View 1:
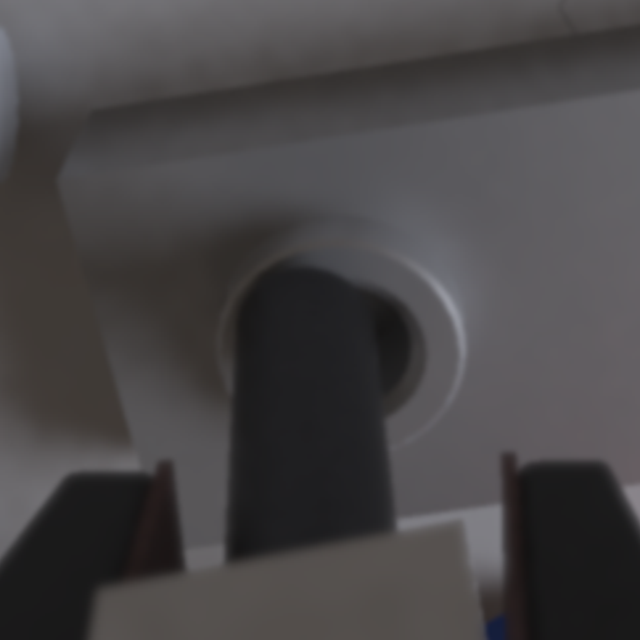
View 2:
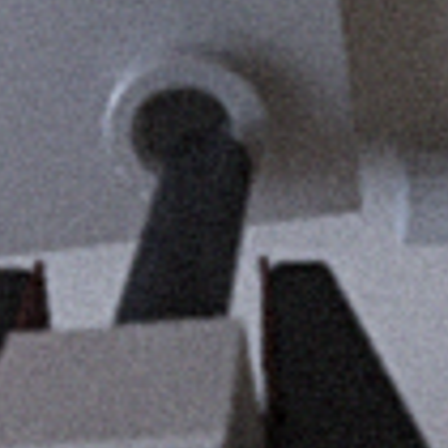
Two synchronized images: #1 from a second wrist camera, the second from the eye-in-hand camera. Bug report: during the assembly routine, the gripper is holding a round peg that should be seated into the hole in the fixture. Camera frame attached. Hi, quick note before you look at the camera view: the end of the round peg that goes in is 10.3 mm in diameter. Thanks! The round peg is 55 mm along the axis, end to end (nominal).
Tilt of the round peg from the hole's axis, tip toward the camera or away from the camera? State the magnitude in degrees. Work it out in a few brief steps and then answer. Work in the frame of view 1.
Tip at (305, 330)
30 mm back along its center line: (312, 564)
If it were straight, that would be at (271, 571)
The difference has a component of 9.5 px toward the camera
At about 14.06 px/mm, that's 9.5 / 14.06 = 0.7 mm
Its tail end leans asin(0.7 / 30) = 1° that way, so its tip points away from the camera
Answer: Away, 1 degree
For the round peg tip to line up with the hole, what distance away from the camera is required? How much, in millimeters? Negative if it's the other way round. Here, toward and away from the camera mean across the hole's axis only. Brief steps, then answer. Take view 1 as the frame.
View 1: tip at (305, 330), hole at (341, 354)
View 2: tip at (209, 169), hole at (187, 135)
Let g be the gap along the axis, d the offset away from view 1's camera, and s the offset to the right in view 1
s ≈ -2.9 mm
In view 1 it looks -1.6 mm out along the axis: 0.48 g + 0.88 d + 0.02 s = -1.6
In view 2 it looks 3.6 mm out along the axis: 0.44 g - 0.9 d - 0.01 s = 3.6
Solving: g = 2.1 mm, d = -2.9 mm
Answer: +2.9
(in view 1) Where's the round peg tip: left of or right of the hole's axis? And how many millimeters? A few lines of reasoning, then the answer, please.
Tip at (305, 330), hole at (341, 354)
Gap along the axis ≈ 2.1 mm
Pushed straight in, it lands at (306, 316)
Its miss has a component of 38.4 px left
Scale that way ≈ 13.25 px/mm
Offset = 38.4 / 13.25 = 2.9 mm
Answer: Left, 2.9 mm
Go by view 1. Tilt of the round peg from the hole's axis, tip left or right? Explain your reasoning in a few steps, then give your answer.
Tip at (305, 330)
30 mm back along its center line: (312, 564)
If it were straight, that would be at (271, 571)
The difference has a component of 40.3 px right
At about 17.19 px/mm, that's 40.3 / 17.19 = 2.3 mm
Its tail end leans asin(2.3 / 30) = 4° that way, so its tip points left
Answer: Left
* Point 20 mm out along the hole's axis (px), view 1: (326, 501)
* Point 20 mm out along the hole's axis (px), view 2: (176, 225)
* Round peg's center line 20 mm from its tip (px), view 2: (185, 267)
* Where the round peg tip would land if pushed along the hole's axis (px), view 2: (209, 161)
